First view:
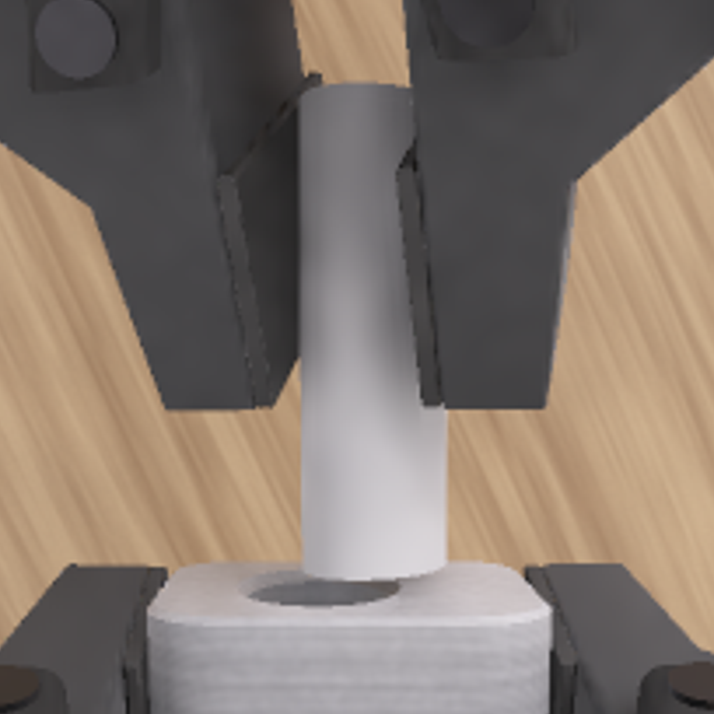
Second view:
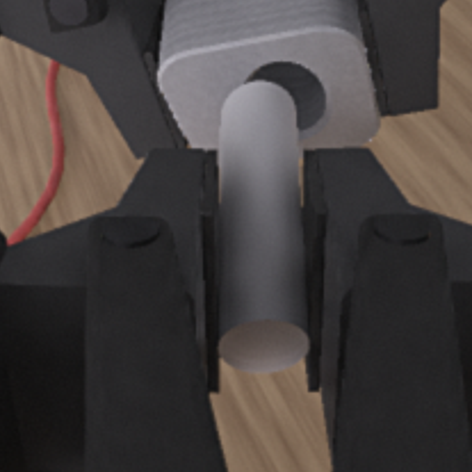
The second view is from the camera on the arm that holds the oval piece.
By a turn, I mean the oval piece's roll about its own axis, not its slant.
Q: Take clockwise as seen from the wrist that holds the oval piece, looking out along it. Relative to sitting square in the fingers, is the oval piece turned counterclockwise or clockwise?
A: Clockwise

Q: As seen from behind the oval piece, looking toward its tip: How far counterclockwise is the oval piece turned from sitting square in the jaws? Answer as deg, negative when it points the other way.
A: -3

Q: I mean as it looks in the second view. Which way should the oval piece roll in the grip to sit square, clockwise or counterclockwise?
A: Counterclockwise
